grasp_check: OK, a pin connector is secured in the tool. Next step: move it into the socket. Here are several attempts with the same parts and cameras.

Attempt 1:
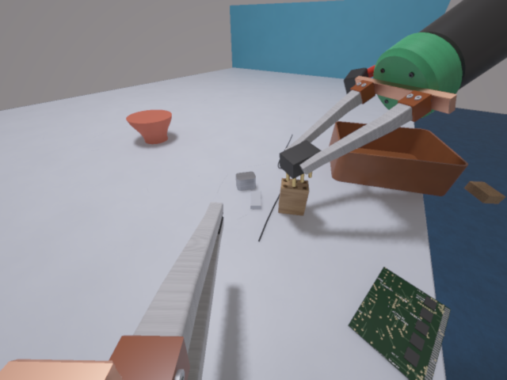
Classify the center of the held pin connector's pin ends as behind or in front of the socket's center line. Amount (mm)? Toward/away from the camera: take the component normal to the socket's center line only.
2.2 mm in front
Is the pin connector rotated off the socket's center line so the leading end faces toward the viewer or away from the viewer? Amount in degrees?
12° away
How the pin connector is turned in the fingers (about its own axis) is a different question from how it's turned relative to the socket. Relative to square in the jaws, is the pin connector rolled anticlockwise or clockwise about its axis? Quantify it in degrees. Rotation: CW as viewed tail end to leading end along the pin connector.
12° anticlockwise
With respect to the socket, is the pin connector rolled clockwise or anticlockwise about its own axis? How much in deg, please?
37° anticlockwise
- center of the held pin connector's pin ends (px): (298, 178)
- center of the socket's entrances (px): (295, 183)
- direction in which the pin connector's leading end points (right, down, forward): [0.13, 0.66, 0.74]

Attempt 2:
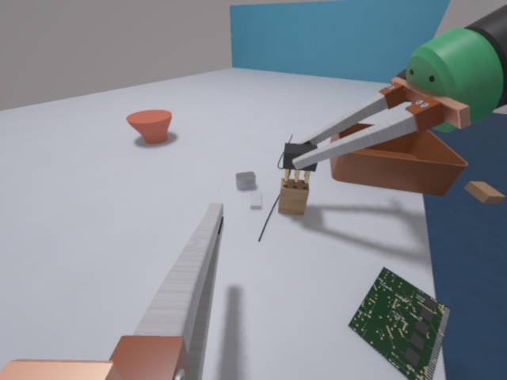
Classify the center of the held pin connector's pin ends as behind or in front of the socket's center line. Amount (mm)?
0.0 mm
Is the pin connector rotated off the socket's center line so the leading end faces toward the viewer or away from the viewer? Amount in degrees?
0°
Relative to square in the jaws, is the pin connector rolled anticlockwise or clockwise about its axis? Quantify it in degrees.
0°
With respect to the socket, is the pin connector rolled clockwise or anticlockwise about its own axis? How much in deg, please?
0°
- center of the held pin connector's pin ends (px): (296, 178)
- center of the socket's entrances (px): (295, 183)
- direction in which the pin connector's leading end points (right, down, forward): [-0.02, 0.79, 0.62]

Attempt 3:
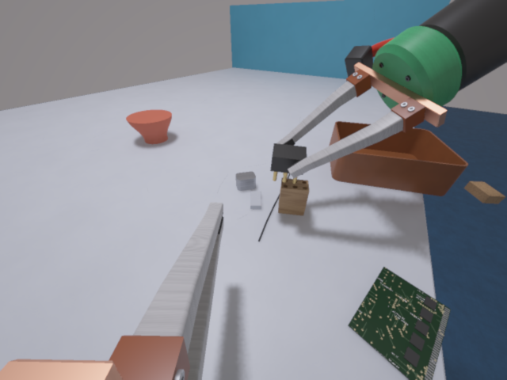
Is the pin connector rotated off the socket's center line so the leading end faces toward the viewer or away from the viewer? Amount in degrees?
10° away
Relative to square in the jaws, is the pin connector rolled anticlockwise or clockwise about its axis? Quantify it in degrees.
23° clockwise
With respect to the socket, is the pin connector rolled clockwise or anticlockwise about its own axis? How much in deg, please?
0°
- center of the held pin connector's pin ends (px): (284, 177)
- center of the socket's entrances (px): (295, 183)
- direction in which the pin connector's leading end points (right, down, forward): [-0.03, 0.67, 0.75]
